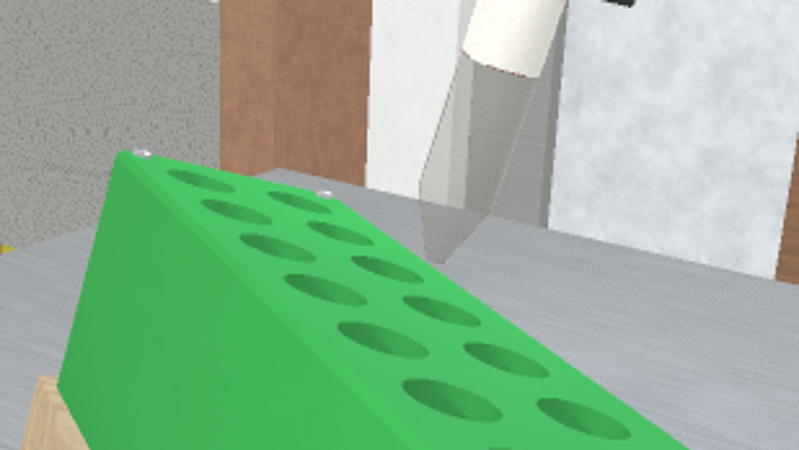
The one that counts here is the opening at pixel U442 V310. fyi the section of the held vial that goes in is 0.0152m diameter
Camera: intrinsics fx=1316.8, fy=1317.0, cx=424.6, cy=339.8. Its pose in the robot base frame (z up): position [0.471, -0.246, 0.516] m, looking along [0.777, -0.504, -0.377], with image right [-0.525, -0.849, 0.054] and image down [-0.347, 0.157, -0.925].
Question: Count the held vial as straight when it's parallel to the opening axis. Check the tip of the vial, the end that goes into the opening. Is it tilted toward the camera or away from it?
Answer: Away from it
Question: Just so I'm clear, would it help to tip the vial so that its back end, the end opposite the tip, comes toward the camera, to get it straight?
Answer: No
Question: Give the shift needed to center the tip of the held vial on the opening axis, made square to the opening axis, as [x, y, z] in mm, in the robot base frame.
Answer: [-9.7, 1.7, 0.2]
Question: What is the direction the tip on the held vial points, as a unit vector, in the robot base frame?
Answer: [0.16, 0.19, -0.97]
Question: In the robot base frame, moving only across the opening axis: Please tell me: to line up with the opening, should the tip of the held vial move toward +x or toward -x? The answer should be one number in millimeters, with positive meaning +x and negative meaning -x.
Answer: -9.7
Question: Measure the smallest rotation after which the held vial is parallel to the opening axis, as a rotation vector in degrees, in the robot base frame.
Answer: [5, 7, 2]
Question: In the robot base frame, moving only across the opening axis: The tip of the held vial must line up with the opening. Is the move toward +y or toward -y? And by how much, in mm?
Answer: +y, 1.7 mm
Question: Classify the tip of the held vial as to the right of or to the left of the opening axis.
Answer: Left
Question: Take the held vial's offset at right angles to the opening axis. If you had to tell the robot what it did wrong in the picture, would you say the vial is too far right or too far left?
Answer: I'd say it's too far left.
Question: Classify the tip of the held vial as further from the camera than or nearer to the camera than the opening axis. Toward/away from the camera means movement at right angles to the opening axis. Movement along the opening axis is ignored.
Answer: Further
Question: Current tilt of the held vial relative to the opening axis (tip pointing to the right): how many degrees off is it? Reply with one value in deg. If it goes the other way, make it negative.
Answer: -1
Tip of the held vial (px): [434, 259]
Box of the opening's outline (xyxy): [402, 295, 481, 326]
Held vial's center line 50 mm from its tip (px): [516, 15]
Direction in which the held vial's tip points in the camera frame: [-0.30, 0.87, 0.39]
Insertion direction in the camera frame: [-0.30, 0.92, 0.24]
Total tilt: 9 deg
